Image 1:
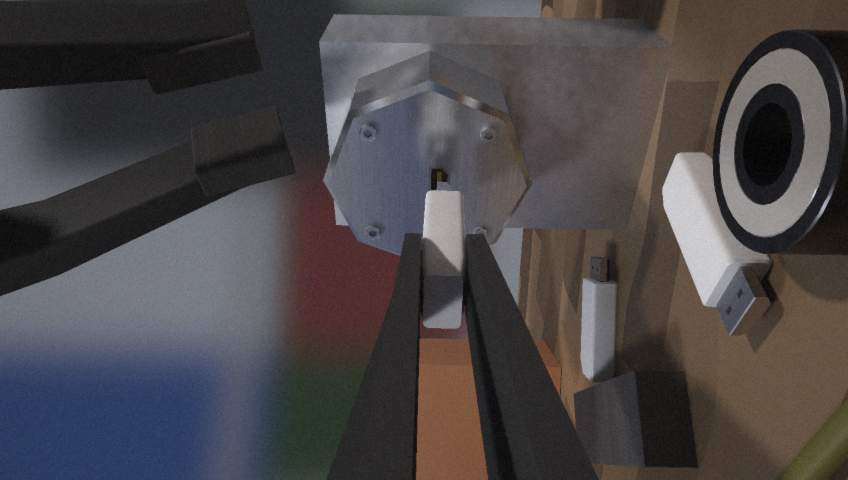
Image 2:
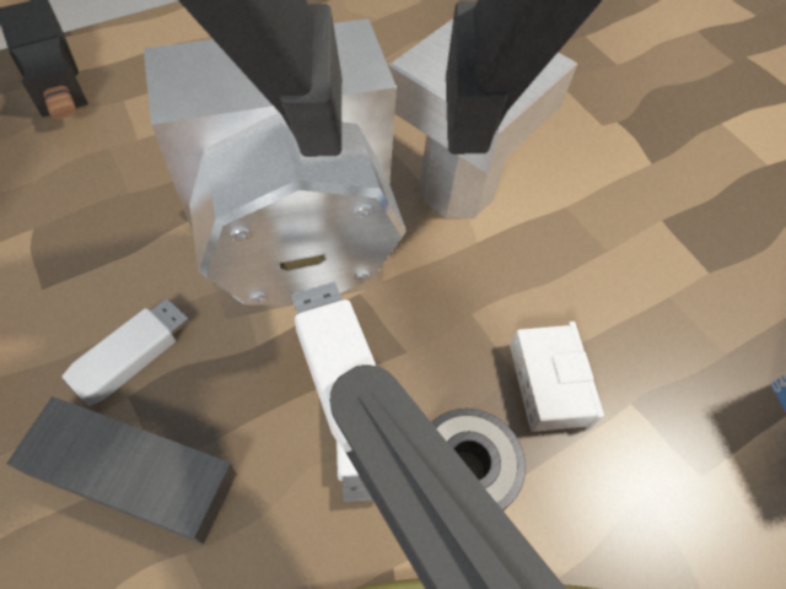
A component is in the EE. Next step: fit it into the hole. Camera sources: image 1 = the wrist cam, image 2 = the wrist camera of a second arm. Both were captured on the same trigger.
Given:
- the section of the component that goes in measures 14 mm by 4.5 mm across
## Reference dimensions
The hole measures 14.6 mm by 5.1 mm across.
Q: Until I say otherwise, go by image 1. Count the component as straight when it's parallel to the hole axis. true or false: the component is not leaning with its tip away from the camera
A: false
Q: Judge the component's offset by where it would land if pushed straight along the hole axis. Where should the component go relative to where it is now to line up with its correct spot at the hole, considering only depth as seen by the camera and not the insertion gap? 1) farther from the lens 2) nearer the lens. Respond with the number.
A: 1
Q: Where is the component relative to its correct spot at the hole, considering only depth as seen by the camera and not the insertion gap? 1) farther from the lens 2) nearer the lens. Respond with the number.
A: 2
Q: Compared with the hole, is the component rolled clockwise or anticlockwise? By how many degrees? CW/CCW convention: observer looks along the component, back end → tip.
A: 0°
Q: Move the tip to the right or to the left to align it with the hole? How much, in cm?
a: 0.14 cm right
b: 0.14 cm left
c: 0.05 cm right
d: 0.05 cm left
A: b
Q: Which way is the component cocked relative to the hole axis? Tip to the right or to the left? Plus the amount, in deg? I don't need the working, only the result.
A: right, 1°
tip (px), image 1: (444, 203)
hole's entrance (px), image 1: (439, 189)
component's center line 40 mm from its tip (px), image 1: (443, 278)
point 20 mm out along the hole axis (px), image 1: (439, 225)
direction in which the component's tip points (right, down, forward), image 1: [0.03, -0.49, 0.87]
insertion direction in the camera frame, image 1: [0.01, -0.58, 0.82]
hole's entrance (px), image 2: (303, 263)
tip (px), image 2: (313, 291)
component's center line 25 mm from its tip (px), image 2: (339, 360)
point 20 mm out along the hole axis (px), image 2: (316, 317)
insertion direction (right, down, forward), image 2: [-0.26, -0.83, 0.49]
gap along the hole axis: 1.00 cm
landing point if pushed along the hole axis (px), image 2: (306, 264)
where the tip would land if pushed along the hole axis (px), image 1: (443, 186)
